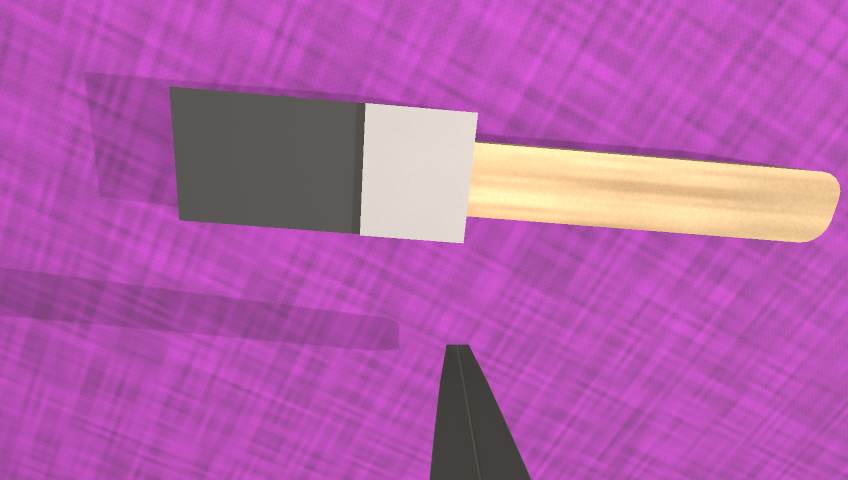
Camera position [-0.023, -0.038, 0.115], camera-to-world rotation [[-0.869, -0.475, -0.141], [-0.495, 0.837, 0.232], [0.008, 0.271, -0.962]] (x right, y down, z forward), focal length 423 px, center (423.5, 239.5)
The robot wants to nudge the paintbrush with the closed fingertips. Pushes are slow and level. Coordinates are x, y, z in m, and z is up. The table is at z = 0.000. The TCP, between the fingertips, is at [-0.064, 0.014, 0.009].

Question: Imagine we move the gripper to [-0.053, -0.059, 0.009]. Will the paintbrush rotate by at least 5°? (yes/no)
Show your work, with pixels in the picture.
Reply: The push goes from [456, 358] to [573, 105].
In the picture, it goes mostly up.
The center of mass is at [471, 177].
The push's line passes right of the center of mass.
Pushing up, right of the center of mass, turns it counterclockwise.
Answer: yes

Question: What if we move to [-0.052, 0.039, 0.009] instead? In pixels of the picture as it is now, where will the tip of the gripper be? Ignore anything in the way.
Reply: [377, 406]

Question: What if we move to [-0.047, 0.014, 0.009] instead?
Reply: [406, 332]

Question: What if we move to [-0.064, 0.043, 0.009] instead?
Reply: [407, 432]
